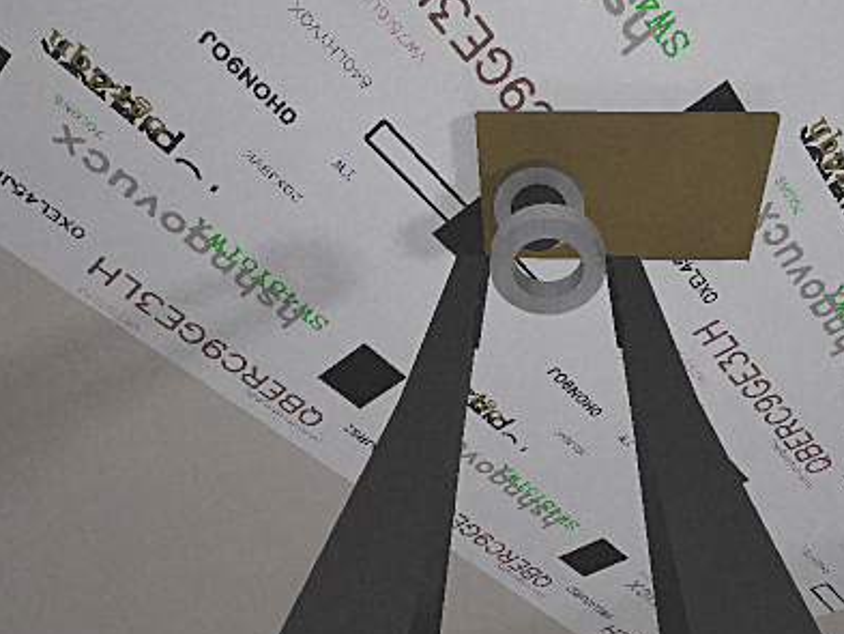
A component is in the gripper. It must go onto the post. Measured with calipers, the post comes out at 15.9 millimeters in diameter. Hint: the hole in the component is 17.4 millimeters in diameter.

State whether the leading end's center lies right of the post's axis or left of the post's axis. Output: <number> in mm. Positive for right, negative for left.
3.3
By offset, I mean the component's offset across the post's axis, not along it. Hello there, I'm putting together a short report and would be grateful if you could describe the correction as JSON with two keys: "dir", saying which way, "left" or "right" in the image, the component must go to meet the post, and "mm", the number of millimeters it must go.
{"dir": "left", "mm": 3.3}
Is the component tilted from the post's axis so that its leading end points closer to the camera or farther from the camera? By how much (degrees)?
3° closer
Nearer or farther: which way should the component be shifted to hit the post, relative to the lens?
Farther
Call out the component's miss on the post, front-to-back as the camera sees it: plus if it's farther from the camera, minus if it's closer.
-5.9 mm
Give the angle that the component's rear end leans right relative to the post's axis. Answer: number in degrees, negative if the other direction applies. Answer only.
2
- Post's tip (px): (537, 227)
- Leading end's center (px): (547, 253)
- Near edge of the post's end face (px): (538, 202)
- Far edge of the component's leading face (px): (544, 297)
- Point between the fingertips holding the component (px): (547, 261)
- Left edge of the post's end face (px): (510, 225)
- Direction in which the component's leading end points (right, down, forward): [0.00, -0.59, 0.81]
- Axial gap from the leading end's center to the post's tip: 24.8 mm
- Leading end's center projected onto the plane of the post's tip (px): (549, 210)
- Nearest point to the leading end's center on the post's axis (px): (533, 272)
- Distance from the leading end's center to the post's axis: 6.8 mm
